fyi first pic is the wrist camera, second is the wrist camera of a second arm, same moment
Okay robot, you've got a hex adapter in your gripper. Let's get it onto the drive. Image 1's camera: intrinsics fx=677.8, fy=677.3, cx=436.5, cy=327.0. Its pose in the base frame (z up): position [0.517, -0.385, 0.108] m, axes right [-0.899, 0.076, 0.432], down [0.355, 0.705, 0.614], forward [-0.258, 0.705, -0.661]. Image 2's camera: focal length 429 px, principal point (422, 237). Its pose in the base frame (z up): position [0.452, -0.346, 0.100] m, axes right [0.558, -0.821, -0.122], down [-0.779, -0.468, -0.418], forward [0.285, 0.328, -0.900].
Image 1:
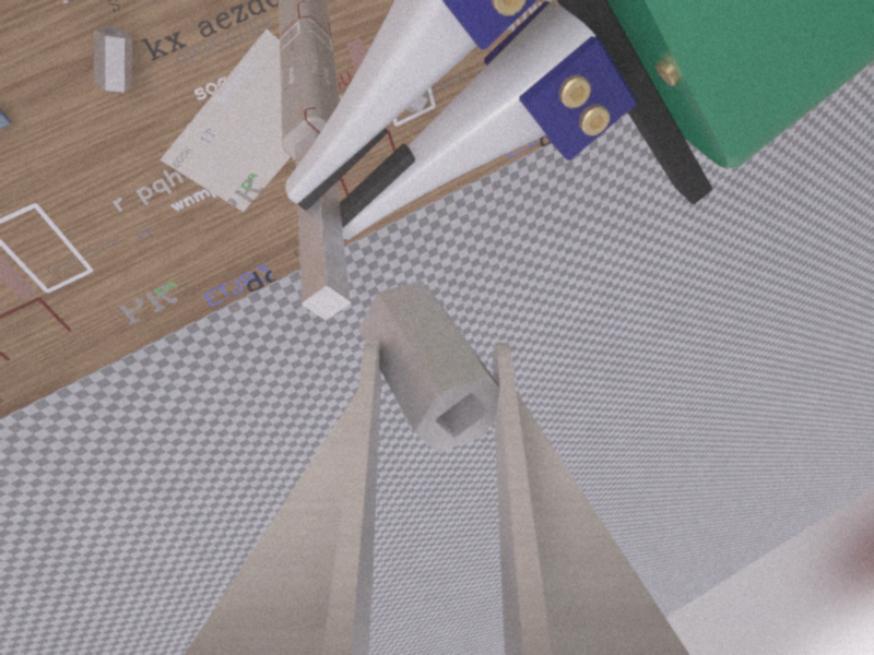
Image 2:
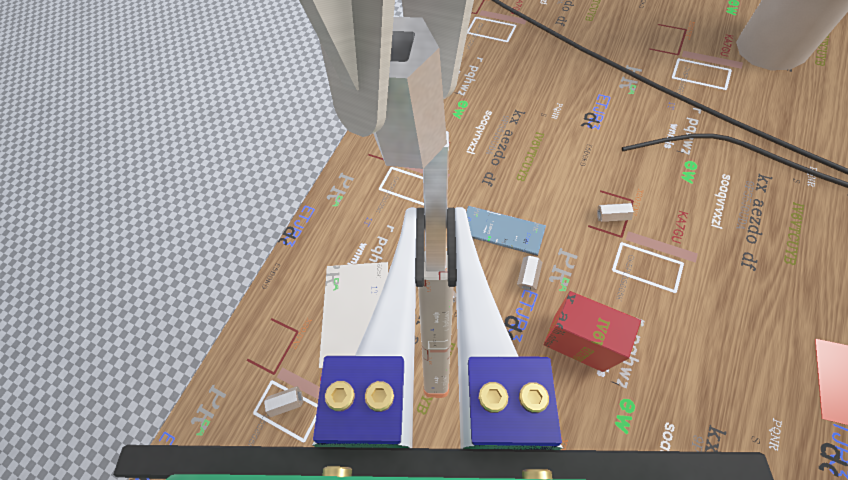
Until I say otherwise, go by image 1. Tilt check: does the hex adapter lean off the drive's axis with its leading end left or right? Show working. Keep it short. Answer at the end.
Leading end at (400, 315)
20 mm back along its center line: (450, 395)
If it were straight, that would be at (417, 413)
The difference has a component of 34.7 px right
At about 6.61 px/mm, that's 34.7 / 6.61 = 5.2 mm
Its back end leans asin(5.2 / 20) = 15° that way, so its leading end points left
Final answer: left
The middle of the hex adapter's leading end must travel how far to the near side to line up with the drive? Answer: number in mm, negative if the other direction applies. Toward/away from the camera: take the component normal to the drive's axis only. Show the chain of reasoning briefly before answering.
Image 1: leading end at (400, 315), drive at (326, 303)
Image 2: leading end at (410, 141), drive at (435, 139)
Let g be the gap along the axis, d the offset away from image 1's camera, and s the offset to the right in image 1
s ≈ 12.5 mm
In image 1 it looks 3.0 mm out along the axis: 0.72 g + 0.69 d - 0.05 s = 3.0
In image 2 it looks -5.2 mm across the axis (right is positive): -0.79 d - 0.61 s = -5.2
Solving: g = 8.0 mm, d = -3.1 mm
Final answer: -3.1
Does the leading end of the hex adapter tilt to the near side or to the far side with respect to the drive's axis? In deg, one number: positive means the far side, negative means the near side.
6
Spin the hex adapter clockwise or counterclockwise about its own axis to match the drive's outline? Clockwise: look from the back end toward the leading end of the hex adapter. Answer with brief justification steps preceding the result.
Across its leading end, its midline runs from (369, 339) to (431, 291)
Matched to the drive, that would run from (373, 342) to (428, 288)
So it's rolled about 10° clockwise
Final answer: counterclockwise
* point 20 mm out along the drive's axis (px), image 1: (333, 393)
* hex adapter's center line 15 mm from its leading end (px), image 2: (400, 88)
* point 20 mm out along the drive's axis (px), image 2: (435, 58)
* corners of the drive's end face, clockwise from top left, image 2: (422, 131), (448, 131), (448, 146), (422, 147)
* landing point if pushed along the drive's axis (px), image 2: (412, 170)
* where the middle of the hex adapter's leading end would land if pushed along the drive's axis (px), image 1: (394, 283)
